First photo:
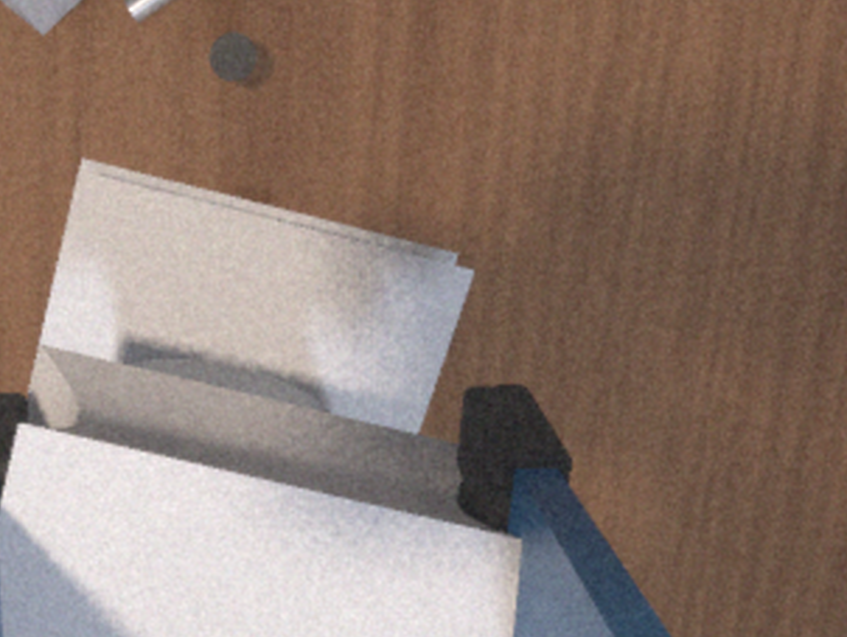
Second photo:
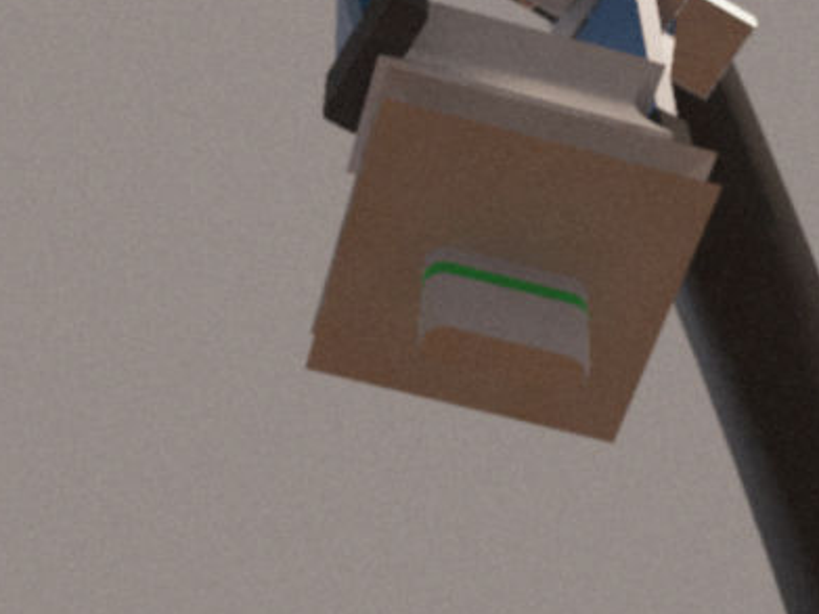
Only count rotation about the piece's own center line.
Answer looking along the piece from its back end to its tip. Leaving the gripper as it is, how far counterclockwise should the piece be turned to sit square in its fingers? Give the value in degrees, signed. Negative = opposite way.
+15
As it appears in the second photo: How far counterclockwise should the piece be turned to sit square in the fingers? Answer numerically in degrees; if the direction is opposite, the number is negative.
-15
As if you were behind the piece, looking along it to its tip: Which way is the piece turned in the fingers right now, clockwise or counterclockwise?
Clockwise
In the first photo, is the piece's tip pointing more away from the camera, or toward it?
Away
